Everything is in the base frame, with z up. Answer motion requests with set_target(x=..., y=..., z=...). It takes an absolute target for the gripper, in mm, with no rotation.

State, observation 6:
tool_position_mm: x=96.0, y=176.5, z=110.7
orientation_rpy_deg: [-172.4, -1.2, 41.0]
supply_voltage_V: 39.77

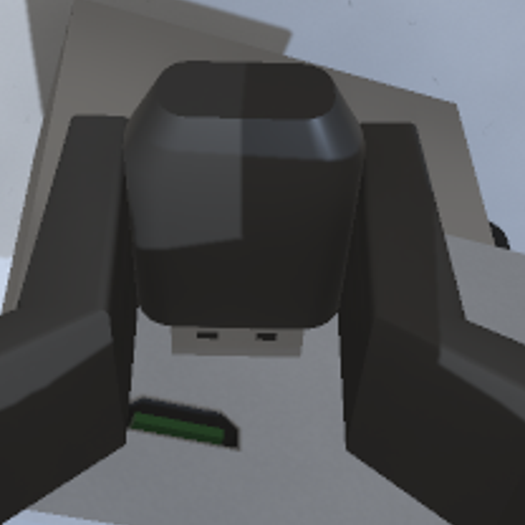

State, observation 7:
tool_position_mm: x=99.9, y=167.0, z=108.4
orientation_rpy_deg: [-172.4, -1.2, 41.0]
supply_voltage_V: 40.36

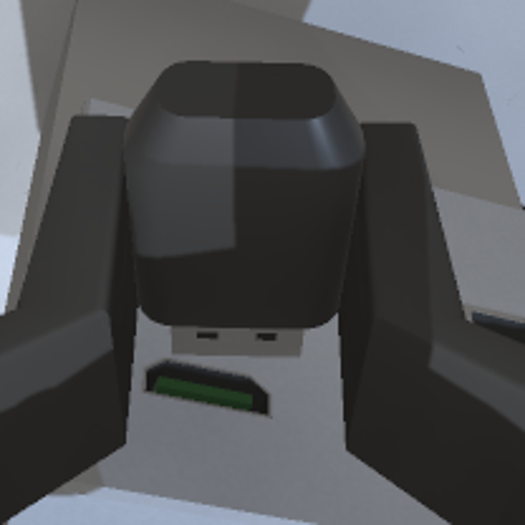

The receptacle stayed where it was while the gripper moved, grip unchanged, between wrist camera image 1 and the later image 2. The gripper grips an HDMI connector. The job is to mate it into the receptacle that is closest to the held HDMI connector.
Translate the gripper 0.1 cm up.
set_target(x=99.9, y=167.0, z=109.4)
